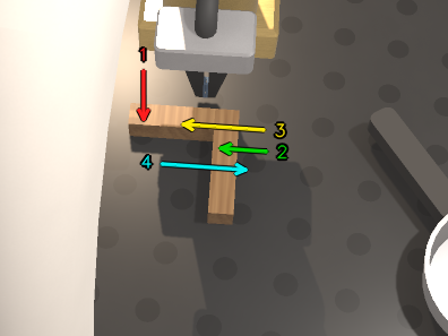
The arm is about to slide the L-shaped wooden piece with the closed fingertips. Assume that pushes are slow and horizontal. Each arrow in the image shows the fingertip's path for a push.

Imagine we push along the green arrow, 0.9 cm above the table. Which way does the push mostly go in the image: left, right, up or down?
left

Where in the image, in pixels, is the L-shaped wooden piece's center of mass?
[201, 146]

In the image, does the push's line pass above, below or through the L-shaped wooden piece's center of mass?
Through it

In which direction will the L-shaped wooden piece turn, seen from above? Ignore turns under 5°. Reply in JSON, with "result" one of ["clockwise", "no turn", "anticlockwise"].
{"result": "no turn"}
